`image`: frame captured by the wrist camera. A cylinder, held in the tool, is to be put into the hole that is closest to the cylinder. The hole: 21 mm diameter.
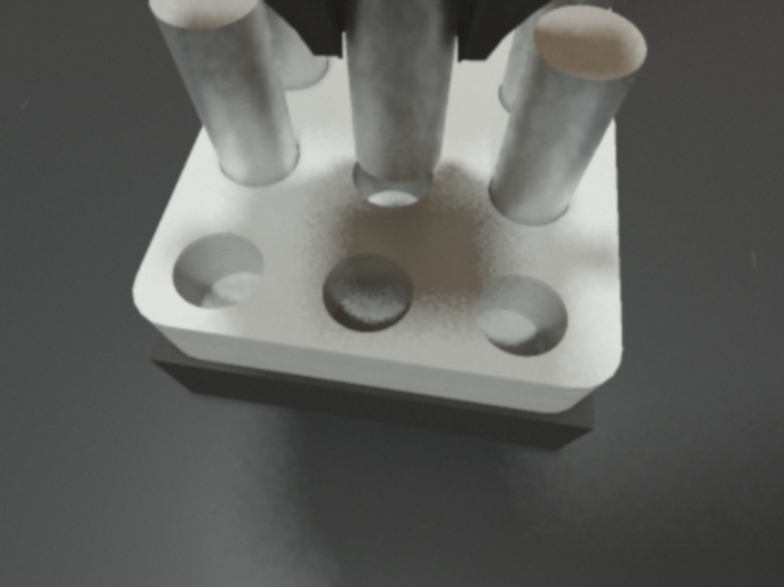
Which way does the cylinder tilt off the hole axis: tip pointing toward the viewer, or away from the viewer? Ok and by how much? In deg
0 degrees
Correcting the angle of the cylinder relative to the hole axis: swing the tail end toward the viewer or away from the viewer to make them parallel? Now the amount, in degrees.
0 degrees
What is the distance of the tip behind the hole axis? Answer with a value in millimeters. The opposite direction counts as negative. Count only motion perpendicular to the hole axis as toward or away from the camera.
-3.6
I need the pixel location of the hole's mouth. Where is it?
(392, 174)
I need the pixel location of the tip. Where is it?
(398, 148)
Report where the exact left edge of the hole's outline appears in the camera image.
(352, 173)
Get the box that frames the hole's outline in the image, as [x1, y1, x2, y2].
[352, 144, 433, 206]
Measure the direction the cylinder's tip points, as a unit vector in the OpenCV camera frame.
[-0.02, 0.38, 0.92]
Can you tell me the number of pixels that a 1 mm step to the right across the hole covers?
3.9
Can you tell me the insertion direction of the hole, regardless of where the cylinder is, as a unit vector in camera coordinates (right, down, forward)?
[-0.02, 0.38, 0.92]
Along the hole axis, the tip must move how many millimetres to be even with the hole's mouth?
11.7 mm
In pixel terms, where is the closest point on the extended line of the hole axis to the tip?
(393, 137)
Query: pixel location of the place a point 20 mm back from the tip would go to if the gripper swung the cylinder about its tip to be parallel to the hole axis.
(399, 65)
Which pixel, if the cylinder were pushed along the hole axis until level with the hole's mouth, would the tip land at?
(397, 185)
